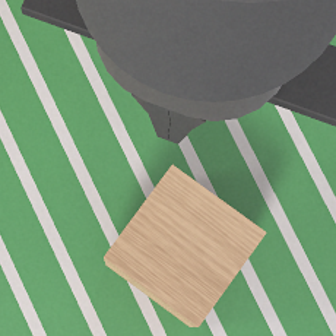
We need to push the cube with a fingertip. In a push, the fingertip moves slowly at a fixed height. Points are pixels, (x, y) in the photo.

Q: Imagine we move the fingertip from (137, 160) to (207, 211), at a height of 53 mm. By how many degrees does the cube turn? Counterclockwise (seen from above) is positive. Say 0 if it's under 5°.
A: -31
